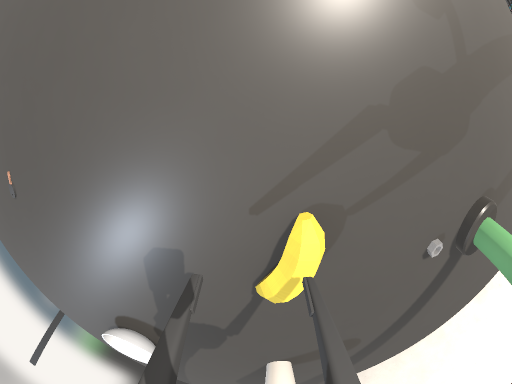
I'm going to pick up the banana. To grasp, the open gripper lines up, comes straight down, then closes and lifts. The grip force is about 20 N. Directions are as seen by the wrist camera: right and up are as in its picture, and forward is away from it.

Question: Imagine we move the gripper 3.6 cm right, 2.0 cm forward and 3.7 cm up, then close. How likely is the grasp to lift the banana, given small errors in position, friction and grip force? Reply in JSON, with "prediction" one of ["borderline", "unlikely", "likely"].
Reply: {"prediction": "borderline"}

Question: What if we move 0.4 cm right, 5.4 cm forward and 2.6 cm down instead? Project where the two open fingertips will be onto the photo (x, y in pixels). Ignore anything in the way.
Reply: [222, 278] and [293, 279]

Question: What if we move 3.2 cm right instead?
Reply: [248, 278] and [343, 275]

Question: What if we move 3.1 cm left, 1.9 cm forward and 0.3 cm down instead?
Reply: [172, 267] and [257, 273]
